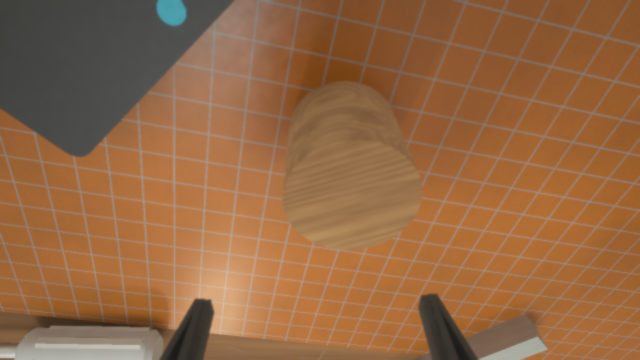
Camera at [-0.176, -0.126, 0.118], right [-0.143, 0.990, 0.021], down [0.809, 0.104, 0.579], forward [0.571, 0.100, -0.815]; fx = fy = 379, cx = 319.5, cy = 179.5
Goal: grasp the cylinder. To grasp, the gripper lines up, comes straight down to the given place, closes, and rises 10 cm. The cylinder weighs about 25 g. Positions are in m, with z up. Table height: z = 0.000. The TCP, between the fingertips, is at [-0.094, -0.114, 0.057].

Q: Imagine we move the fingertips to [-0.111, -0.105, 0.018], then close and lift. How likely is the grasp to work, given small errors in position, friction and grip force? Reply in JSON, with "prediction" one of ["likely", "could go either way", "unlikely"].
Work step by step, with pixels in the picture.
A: Open fingertips: [266, 169] and [432, 167]
Their height above the table: 0.018 m
Way in: clear.
The fingers overlap it by 0.021 m from their tips.
Width at the pads: 0.036 m
Once gripped, the pads press on it about 5° from head-on.
Weight: about 25 g
Center of mass: [346, 162], 0.003 m horizontally from the middle of where it's gripped
The pads can hold that.
Answer: {"prediction": "likely"}
